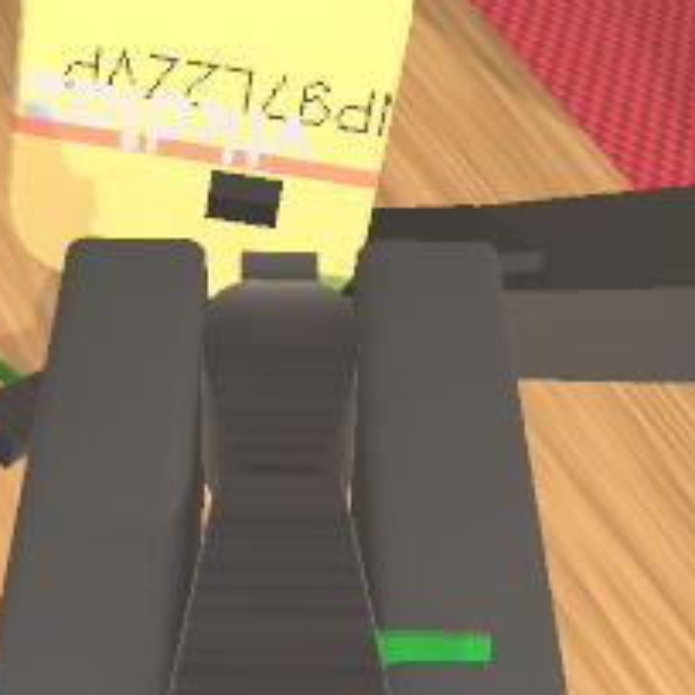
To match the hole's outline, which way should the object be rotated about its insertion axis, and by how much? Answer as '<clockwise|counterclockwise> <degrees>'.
clockwise 9

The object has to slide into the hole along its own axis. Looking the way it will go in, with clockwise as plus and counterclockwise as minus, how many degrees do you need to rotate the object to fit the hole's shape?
+9°

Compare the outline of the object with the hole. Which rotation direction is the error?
Counterclockwise

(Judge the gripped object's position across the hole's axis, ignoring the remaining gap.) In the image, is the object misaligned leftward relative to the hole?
No

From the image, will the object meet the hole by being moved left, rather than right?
Yes

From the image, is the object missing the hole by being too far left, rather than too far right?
No
